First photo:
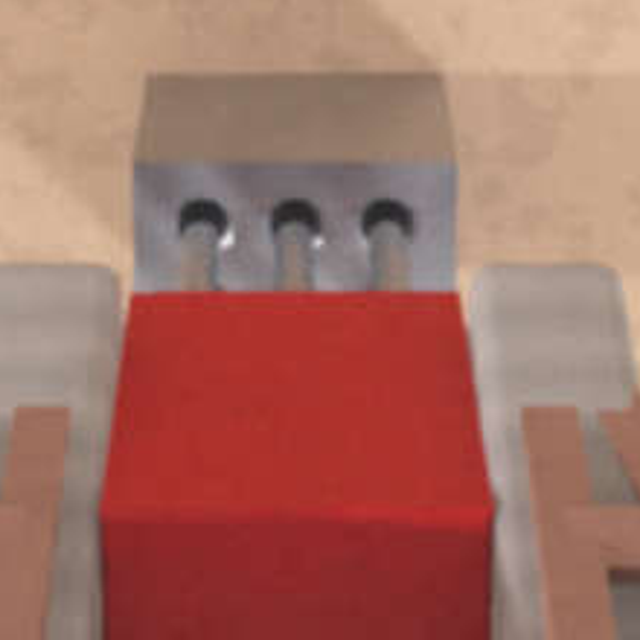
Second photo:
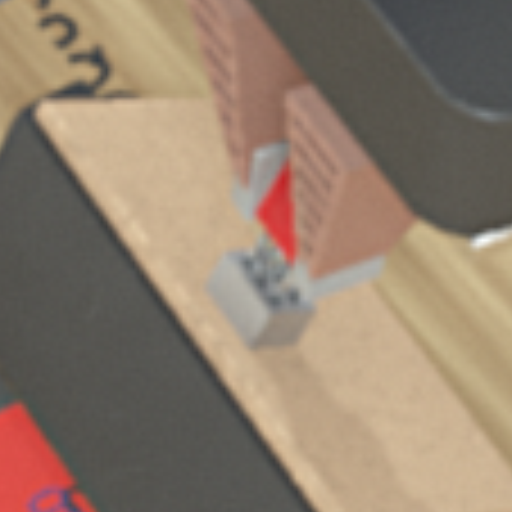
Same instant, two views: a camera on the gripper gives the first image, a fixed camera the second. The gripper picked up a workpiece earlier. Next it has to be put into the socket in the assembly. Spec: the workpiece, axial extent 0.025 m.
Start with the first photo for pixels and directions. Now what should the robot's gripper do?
It's lined up and straight, so guide it straight in.
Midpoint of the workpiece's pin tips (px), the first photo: [293, 281]
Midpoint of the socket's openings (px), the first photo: [295, 268]
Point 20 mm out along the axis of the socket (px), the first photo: [295, 526]
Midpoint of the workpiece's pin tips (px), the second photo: [274, 275]
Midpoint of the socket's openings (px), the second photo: [271, 280]
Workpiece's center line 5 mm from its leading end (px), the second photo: [285, 257]
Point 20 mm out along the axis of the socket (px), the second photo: [316, 207]
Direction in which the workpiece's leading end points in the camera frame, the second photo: [-0.47, 0.66, 0.59]
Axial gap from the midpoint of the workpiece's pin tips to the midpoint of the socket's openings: 1.4 mm
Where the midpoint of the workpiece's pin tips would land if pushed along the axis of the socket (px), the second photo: [271, 280]
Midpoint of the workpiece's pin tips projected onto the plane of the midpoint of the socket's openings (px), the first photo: [293, 266]
